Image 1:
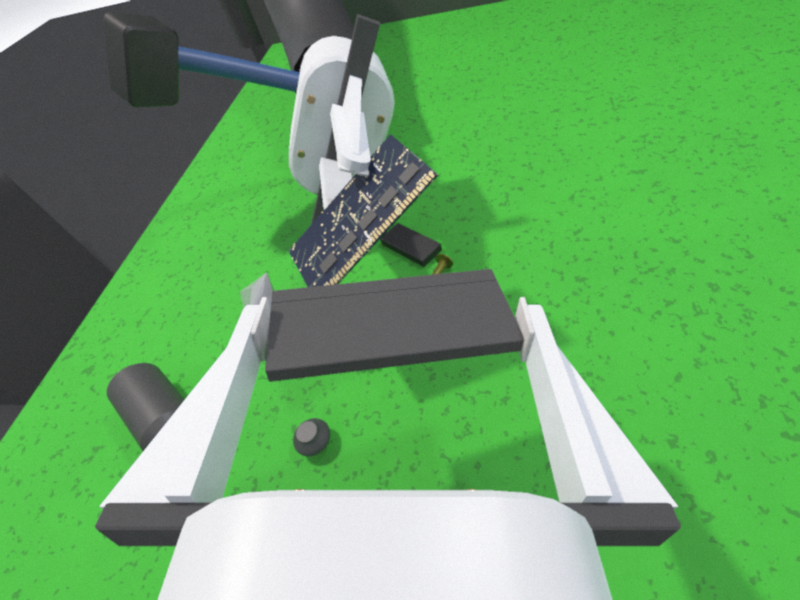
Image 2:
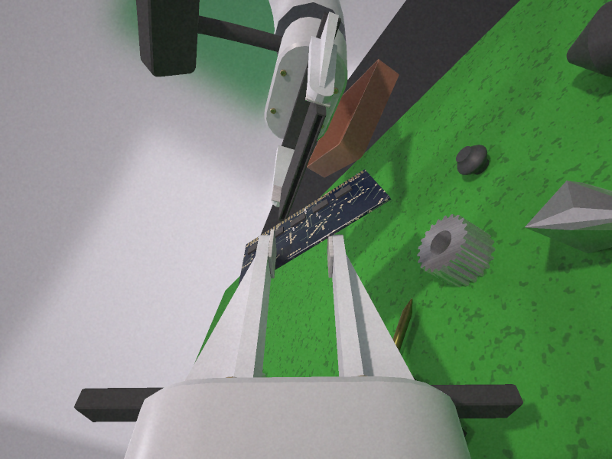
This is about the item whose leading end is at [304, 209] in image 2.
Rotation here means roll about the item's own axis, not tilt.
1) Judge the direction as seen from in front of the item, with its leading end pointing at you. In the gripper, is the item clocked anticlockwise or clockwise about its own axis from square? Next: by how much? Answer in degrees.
32 degrees clockwise

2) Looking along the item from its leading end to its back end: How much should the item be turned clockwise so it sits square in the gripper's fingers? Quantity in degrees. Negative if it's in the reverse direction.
-32

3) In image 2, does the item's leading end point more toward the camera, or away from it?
Away
